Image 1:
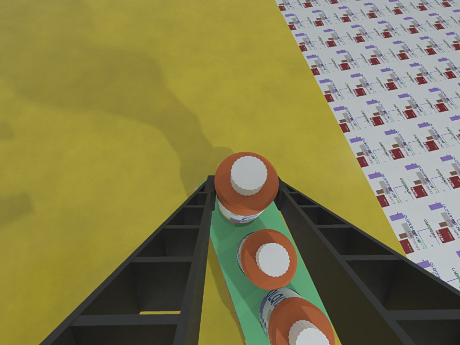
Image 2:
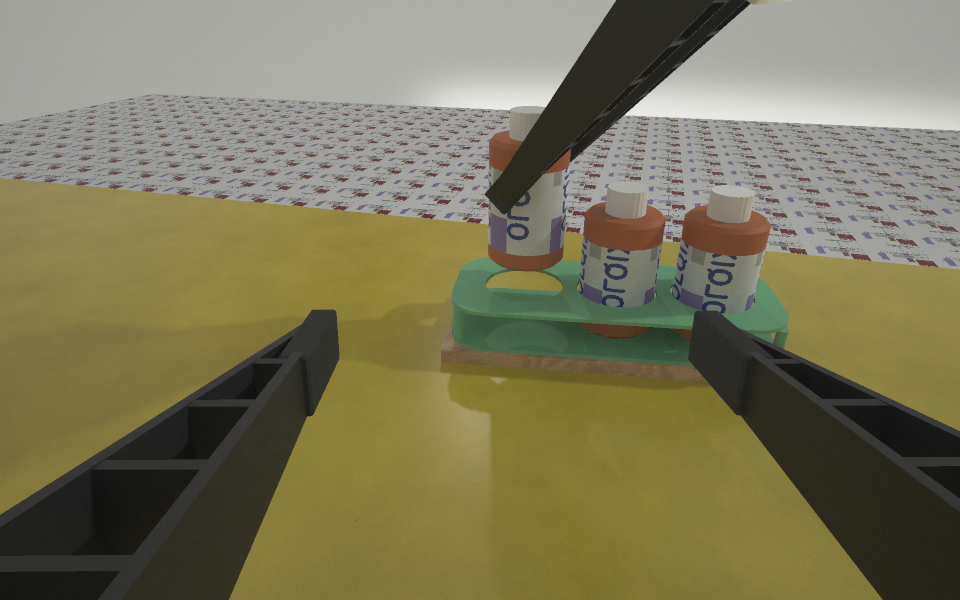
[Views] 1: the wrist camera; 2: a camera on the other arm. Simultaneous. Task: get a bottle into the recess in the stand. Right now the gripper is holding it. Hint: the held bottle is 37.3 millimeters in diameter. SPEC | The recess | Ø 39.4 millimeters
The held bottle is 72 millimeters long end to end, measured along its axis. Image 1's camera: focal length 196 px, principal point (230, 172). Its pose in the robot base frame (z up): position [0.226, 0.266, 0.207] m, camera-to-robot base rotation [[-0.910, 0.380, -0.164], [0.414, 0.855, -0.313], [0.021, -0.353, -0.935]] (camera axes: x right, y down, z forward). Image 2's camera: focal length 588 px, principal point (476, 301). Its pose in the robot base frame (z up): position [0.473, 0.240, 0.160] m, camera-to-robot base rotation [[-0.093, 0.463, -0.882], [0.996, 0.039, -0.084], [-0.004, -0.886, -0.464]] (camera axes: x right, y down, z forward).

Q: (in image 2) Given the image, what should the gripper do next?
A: It's lined up and straight, so guide it straight in.
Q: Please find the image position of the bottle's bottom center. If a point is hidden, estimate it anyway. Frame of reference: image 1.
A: (240, 201)
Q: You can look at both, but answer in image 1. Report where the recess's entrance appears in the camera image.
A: (238, 205)
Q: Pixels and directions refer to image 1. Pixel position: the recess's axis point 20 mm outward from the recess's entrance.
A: (240, 200)
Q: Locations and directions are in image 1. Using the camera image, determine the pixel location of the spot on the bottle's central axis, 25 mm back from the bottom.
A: (242, 194)
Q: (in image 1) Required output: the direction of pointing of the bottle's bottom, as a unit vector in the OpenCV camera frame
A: [-0.01, 0.35, 0.94]
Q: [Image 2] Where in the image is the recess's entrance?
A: (524, 283)
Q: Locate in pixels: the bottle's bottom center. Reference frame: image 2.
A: (525, 257)
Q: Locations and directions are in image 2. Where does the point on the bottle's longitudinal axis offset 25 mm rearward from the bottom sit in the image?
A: (527, 209)
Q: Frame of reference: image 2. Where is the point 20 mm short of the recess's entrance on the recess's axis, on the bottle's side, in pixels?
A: (525, 247)
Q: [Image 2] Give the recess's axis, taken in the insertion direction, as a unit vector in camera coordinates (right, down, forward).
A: [0.00, 0.89, 0.46]
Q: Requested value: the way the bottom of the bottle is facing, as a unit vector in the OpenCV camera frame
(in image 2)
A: [0.00, 0.88, 0.47]
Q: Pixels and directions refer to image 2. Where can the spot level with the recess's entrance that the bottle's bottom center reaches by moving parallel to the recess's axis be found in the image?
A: (524, 283)
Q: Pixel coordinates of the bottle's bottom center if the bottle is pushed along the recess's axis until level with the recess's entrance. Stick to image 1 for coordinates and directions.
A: (239, 204)
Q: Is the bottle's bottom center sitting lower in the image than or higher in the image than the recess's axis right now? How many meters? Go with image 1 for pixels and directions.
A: 0.0001 m higher
